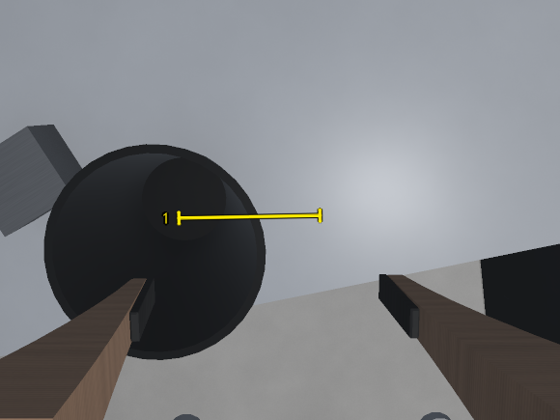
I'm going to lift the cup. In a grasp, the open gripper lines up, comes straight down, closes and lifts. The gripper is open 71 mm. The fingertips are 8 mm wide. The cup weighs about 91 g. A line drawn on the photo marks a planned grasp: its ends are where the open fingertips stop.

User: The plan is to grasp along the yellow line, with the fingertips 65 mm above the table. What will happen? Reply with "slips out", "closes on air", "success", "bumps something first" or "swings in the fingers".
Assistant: success
